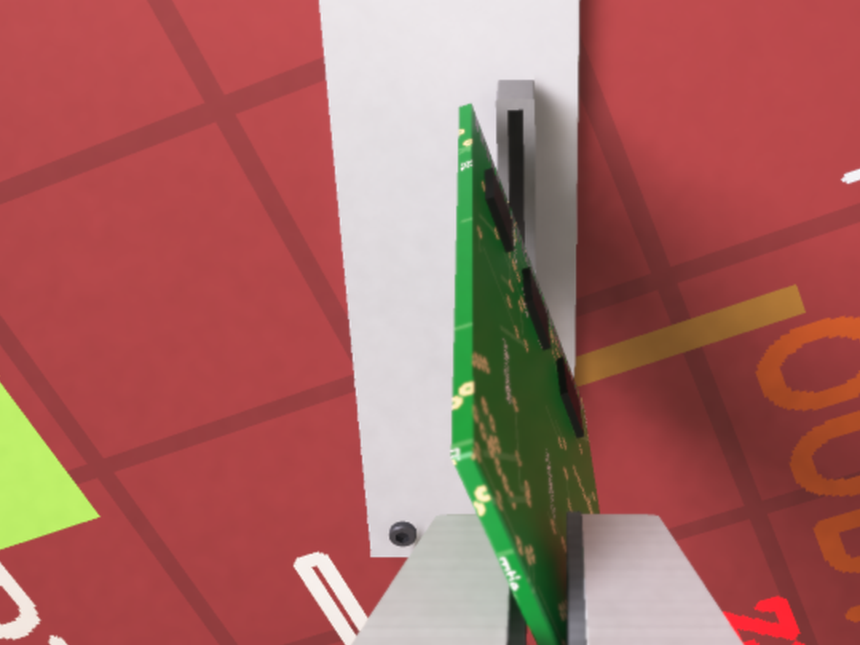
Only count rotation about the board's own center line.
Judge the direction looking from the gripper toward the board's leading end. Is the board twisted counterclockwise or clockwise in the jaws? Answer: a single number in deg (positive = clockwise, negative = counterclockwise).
-17.1
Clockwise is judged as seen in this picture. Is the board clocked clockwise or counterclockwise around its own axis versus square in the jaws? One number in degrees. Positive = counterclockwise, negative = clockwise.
17.1
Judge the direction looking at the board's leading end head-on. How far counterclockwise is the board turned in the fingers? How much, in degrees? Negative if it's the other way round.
-17.1
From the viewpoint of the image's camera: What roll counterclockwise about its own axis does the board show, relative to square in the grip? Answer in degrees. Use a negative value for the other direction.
17.1
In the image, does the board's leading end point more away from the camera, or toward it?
away
